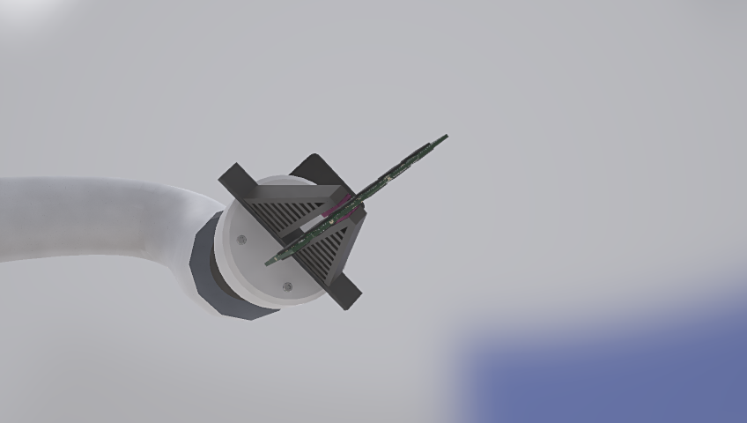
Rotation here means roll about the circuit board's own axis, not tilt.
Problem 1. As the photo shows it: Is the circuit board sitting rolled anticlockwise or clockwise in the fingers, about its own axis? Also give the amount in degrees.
9° clockwise
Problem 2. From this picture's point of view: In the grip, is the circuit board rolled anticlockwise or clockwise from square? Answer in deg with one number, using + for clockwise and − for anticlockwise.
9
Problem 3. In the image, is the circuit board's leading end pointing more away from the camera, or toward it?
Toward
